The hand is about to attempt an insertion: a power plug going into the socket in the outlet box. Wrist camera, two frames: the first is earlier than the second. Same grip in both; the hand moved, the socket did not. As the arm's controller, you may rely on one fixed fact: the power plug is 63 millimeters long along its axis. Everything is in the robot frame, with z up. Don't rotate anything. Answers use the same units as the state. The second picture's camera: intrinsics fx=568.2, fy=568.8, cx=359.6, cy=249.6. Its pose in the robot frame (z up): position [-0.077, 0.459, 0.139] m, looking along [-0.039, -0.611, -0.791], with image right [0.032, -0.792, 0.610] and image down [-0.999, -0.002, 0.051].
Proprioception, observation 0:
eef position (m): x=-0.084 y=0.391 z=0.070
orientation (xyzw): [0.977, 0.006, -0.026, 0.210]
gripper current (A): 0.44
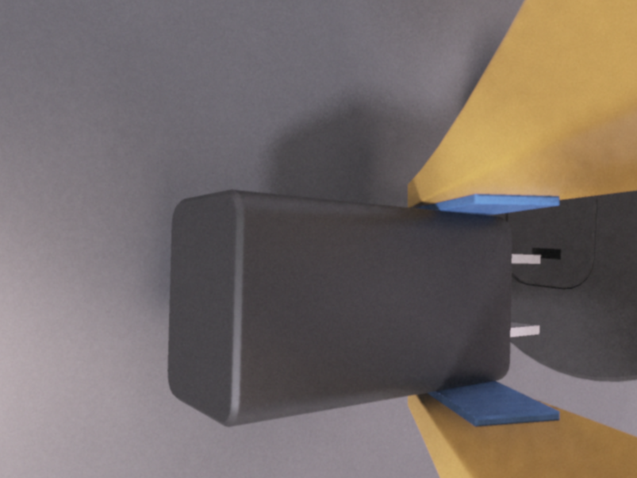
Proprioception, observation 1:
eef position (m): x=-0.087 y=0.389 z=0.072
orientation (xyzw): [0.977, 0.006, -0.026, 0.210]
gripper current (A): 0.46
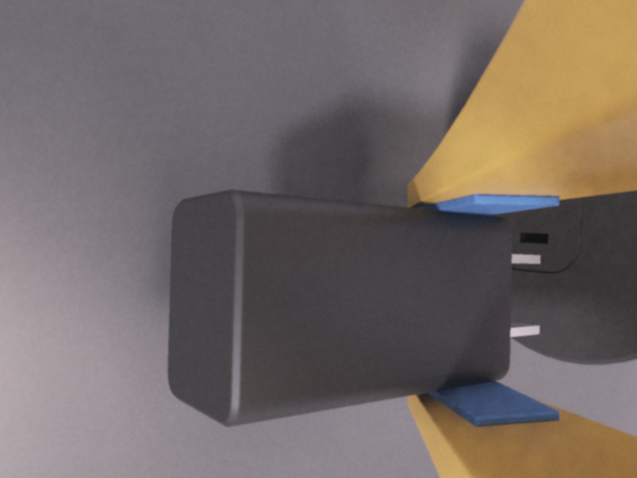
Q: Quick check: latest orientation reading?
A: [0.977, 0.006, -0.026, 0.210]
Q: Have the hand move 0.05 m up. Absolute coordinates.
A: x=-0.087 y=0.389 z=0.122
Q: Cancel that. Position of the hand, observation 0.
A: x=-0.084 y=0.391 z=0.070
